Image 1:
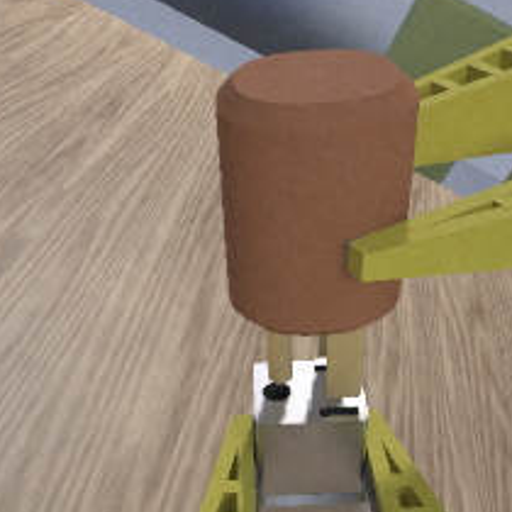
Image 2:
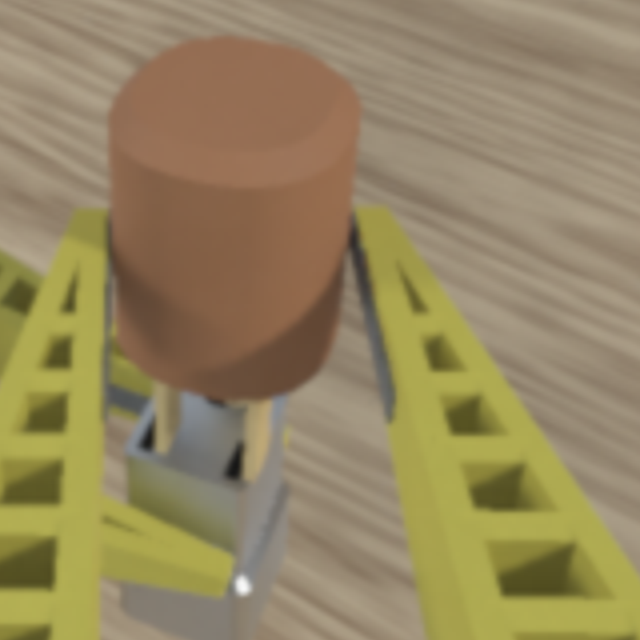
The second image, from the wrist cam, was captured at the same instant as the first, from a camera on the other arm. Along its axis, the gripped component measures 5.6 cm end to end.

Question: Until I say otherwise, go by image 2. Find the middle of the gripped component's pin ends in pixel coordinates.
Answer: (223, 425)
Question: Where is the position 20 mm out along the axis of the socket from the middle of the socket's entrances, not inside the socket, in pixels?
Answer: (209, 317)
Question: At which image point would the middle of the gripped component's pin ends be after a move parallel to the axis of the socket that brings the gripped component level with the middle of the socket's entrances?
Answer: (223, 430)
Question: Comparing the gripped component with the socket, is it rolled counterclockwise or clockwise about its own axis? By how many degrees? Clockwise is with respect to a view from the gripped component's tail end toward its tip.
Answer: counterclockwise, 1.0 deg
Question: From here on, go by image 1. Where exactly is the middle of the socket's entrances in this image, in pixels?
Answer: (308, 390)
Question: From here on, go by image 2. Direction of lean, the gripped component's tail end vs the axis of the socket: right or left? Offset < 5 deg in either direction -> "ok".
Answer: ok
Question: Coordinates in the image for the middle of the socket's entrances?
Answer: (207, 420)
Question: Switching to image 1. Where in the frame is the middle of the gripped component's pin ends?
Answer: (311, 376)
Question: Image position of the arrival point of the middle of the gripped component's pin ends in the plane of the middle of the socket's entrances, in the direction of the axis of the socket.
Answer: (311, 380)
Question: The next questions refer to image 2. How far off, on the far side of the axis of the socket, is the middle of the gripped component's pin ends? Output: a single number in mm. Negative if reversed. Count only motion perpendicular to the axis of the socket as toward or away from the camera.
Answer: -2
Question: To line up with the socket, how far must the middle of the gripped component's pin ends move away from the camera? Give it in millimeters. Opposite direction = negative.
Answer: 2
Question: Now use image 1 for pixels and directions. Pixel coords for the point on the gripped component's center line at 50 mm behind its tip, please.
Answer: (314, 117)
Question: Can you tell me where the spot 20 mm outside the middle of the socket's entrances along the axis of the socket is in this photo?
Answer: (308, 301)
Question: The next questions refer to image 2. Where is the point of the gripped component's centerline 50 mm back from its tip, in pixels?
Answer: (233, 135)
